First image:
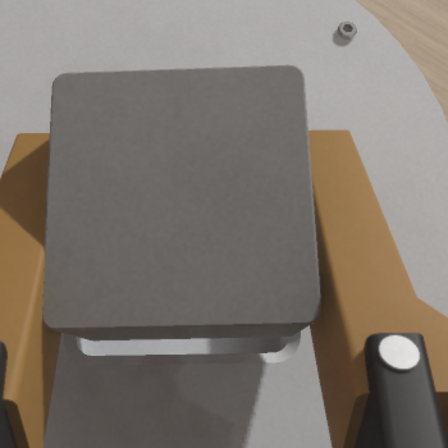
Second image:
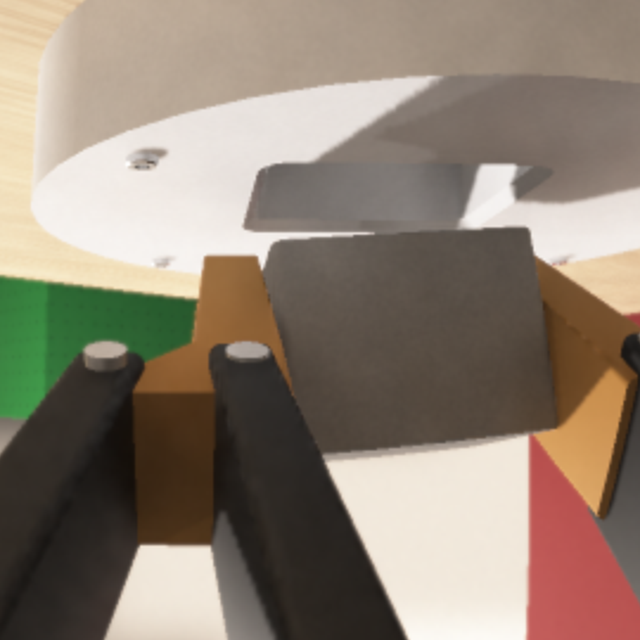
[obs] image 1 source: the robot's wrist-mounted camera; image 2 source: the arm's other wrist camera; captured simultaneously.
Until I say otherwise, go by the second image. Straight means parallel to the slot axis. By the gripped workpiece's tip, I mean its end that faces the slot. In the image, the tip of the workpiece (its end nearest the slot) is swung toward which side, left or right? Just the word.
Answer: left
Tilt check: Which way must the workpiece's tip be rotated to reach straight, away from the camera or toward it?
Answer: The tip must be rotated 4.7° toward the camera.
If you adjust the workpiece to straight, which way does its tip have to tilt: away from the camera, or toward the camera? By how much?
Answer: Toward the camera, 4.7 degrees
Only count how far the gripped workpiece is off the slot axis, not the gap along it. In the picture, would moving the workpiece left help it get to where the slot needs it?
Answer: No
